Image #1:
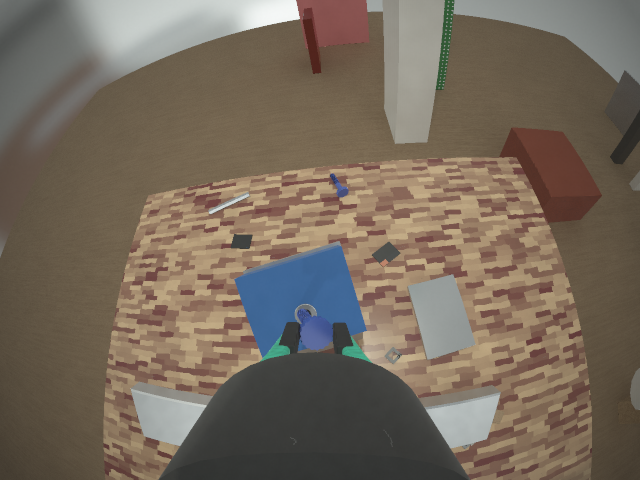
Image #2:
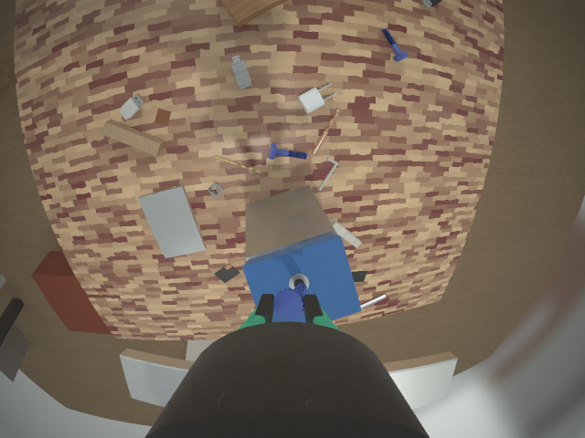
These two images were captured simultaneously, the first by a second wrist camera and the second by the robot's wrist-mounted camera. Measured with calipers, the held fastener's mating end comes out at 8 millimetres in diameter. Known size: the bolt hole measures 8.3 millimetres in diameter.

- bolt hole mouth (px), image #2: [299, 284]
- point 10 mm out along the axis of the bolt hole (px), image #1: [305, 318]
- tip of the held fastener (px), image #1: [302, 313]
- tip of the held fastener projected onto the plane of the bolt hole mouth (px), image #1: [302, 312]
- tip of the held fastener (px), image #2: [302, 287]
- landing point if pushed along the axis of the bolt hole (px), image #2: [301, 286]
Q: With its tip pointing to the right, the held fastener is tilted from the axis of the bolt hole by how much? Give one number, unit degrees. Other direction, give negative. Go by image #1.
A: -14
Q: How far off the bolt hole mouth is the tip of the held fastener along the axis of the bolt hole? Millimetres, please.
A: Can't tell exactly at this size: roughly 0 to 8 mm. A closer look would help.
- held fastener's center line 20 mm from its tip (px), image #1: [308, 322]
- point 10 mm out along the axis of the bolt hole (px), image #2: [299, 287]
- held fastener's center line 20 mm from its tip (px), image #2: [296, 294]
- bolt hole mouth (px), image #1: [305, 314]
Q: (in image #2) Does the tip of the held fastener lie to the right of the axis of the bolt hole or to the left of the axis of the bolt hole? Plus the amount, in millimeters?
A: 1.8 mm right
